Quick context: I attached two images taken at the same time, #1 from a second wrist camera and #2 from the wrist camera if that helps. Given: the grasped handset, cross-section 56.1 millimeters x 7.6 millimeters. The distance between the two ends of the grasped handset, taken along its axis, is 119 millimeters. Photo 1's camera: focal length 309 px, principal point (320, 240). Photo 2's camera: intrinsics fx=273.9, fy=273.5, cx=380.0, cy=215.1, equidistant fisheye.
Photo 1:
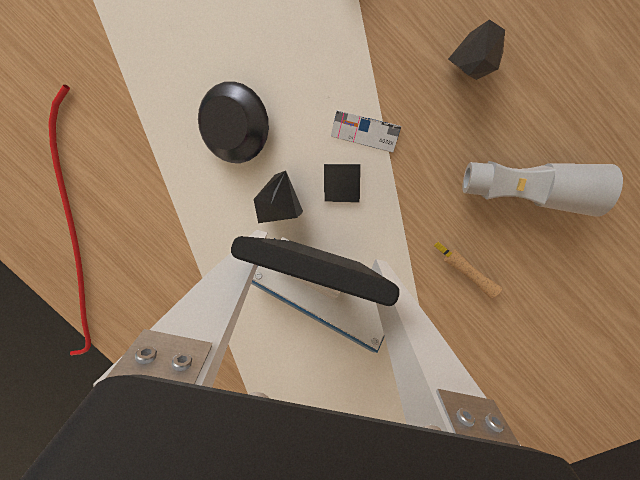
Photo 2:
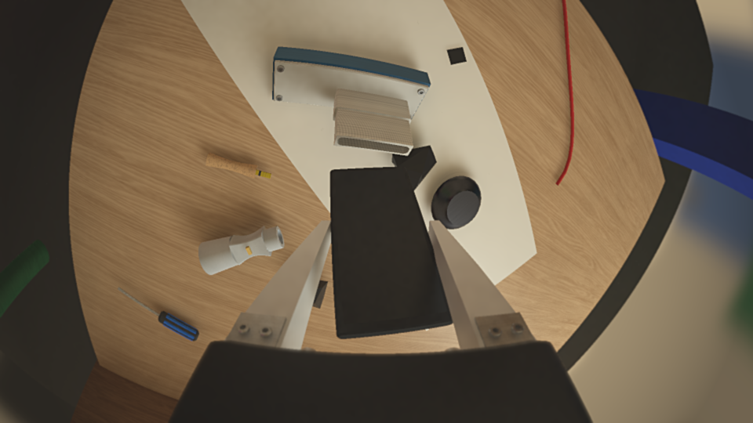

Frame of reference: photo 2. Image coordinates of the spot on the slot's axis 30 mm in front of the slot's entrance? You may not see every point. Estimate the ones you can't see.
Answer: (376, 177)

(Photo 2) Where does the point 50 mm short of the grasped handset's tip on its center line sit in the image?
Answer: (377, 221)

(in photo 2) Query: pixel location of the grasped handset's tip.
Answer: (368, 171)

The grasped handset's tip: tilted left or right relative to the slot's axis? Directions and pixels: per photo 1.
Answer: right

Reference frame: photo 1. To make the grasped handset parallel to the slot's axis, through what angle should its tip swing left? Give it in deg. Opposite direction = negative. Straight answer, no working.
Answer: 8

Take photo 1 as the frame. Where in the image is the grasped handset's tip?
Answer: (323, 256)

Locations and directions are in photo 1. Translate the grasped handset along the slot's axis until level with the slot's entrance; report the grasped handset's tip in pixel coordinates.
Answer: (319, 264)

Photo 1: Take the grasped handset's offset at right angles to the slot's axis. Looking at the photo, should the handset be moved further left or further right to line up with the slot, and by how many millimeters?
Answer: Further left, 5.2 mm

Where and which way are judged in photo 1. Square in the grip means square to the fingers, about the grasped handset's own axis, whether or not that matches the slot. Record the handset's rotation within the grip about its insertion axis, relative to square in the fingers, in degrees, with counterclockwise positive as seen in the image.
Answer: -3°

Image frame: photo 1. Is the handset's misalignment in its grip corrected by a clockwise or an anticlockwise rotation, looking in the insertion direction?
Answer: Anticlockwise

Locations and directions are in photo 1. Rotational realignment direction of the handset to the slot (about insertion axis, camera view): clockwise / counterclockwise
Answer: clockwise

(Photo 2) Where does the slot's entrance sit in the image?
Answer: (374, 145)

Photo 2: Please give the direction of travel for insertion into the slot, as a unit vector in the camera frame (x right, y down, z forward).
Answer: [-0.06, -0.90, 0.43]

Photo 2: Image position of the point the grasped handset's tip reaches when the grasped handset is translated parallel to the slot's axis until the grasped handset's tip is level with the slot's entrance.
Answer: (367, 146)

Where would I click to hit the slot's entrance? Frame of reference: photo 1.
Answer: (312, 262)

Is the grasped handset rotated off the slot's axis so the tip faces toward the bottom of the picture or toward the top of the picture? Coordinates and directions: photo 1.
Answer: up

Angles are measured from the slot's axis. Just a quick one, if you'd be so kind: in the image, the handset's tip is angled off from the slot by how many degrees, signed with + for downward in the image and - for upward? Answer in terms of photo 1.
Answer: -16°

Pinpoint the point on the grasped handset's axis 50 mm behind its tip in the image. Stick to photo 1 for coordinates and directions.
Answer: (321, 260)

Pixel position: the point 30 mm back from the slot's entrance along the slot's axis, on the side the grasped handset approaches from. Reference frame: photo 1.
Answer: (316, 252)
